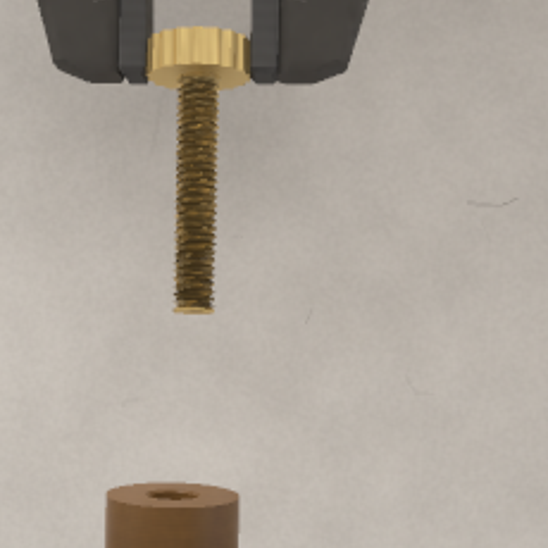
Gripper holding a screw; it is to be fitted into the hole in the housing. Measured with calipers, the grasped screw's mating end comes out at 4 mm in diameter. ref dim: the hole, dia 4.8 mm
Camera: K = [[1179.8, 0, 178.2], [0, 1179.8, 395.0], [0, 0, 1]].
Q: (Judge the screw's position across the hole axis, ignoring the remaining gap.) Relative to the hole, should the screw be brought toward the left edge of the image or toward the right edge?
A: It should be brought toward the left edge.
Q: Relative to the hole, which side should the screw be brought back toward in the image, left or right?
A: Left
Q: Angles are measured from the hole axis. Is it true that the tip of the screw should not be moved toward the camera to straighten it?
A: Yes
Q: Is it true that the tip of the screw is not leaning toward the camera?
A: No
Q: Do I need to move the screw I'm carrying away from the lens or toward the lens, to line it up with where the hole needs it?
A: I need to move it away from the lens.
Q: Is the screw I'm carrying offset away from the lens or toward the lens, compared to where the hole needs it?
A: It's offset toward the lens.
